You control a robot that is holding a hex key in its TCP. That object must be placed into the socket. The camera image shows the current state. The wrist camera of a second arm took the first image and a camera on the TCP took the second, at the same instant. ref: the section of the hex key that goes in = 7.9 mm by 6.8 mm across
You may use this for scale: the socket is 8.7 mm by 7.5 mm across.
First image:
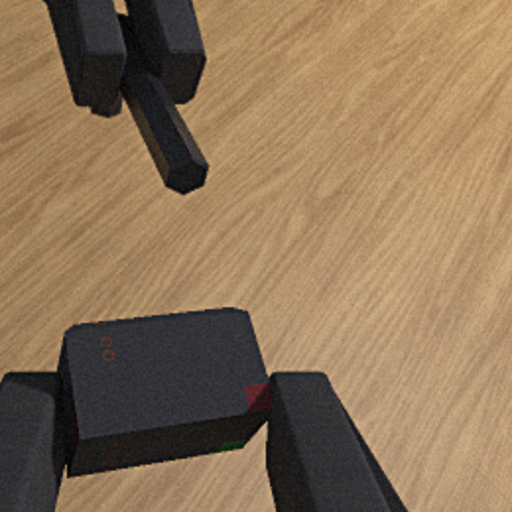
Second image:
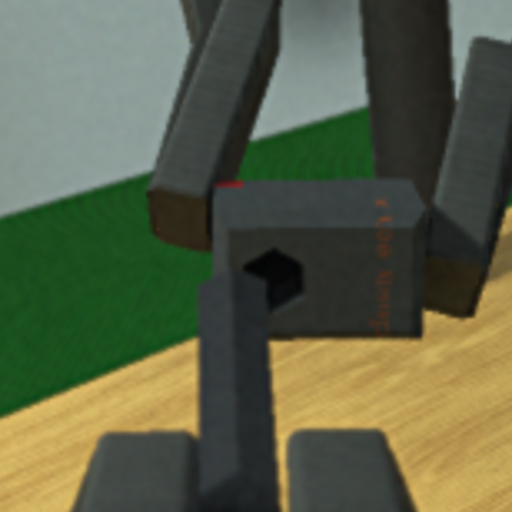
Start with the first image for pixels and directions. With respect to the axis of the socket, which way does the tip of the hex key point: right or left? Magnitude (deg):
7° right
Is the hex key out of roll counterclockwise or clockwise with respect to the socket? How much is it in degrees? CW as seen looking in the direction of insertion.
3° counterclockwise
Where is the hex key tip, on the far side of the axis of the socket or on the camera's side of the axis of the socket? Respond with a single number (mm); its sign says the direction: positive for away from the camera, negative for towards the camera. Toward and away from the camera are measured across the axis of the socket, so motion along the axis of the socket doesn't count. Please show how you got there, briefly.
The first image: tip at x=188, y=178, socket at x=182, y=331
The second image: tip at x=232, y=295, socket at x=273, y=281
Let g be the gap along the axis, d the offset away from the first image's camera, and s the offset to the right in the first image
s ≈ 6.9 mm
In the first image it looks 23.3 mm out along the axis: 0.92 g - 0.38 d + 0.01 s = 23.3
In the second image it looks 1.1 mm out along the axis: 0.33 g + 0.86 d - 0.39 s = 1.1
Solving: g = 23.4 mm, d = -4.6 mm
=> -4.6
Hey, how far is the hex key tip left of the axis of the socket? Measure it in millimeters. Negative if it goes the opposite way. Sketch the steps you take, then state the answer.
Tip at x=188, y=178, socket at x=182, y=331
Gap along the axis ≈ 23.2 mm
Pushed straight in, it lands at x=225, y=307
Its miss has a component of 46.9 px right
Scale that way ≈ 6.82 px/mm
Offset = 46.9 / 6.82 = 6.9 mm
=> -6.9
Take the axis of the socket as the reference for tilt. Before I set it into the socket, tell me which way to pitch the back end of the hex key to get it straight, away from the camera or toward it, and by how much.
Toward the camera by 16°
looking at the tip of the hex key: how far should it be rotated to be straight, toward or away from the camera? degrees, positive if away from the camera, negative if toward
+16°
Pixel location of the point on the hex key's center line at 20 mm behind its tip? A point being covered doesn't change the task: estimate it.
x=155, y=113
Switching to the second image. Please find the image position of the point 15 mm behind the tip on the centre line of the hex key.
x=236, y=394
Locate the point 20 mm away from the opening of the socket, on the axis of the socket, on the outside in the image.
x=279, y=344
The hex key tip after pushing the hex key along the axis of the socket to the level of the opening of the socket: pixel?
x=233, y=229
